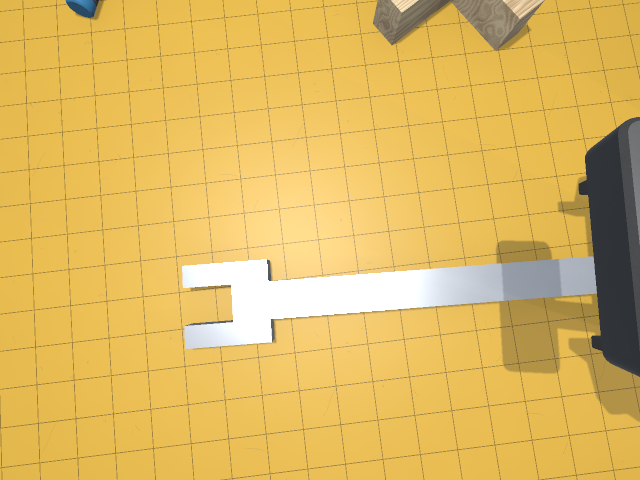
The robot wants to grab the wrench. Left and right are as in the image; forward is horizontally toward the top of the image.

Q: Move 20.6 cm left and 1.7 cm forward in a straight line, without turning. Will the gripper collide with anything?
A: No
